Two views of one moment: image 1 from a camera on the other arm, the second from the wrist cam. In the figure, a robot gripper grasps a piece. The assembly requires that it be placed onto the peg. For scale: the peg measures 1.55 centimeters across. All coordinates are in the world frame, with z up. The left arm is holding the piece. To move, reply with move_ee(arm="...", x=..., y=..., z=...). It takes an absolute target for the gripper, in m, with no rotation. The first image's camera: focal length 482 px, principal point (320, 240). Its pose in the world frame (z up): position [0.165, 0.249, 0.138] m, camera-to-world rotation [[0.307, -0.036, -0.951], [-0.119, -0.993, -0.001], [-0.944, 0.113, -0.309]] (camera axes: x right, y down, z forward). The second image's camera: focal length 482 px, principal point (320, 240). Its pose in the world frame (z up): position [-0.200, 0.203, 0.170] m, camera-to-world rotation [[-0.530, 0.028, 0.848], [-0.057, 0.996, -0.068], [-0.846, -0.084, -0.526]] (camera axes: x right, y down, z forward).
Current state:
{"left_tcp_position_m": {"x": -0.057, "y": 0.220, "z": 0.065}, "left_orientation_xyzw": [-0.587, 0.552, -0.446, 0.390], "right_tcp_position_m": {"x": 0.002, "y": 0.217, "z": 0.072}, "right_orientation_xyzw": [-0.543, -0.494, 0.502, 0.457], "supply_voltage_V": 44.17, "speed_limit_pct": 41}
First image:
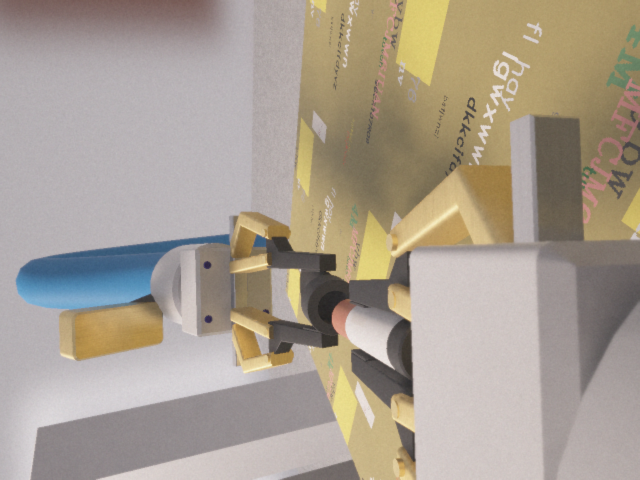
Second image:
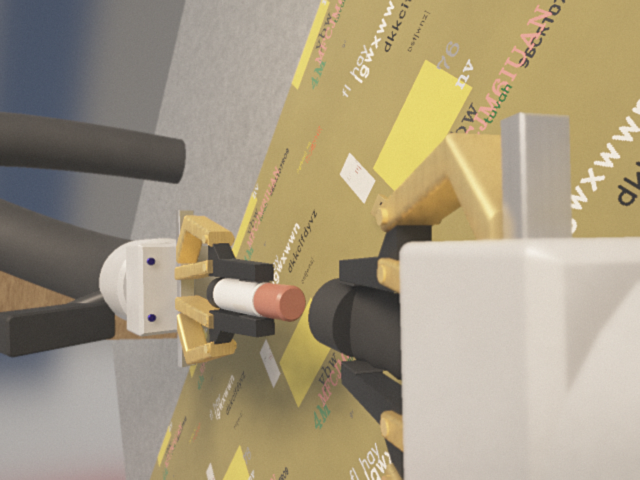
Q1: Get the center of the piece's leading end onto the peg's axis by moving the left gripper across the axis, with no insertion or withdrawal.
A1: move_ee(arm="left", x=-0.057, y=0.219, z=0.066)

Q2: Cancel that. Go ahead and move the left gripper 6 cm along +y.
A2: move_ee(arm="left", x=-0.057, y=0.280, z=0.065)
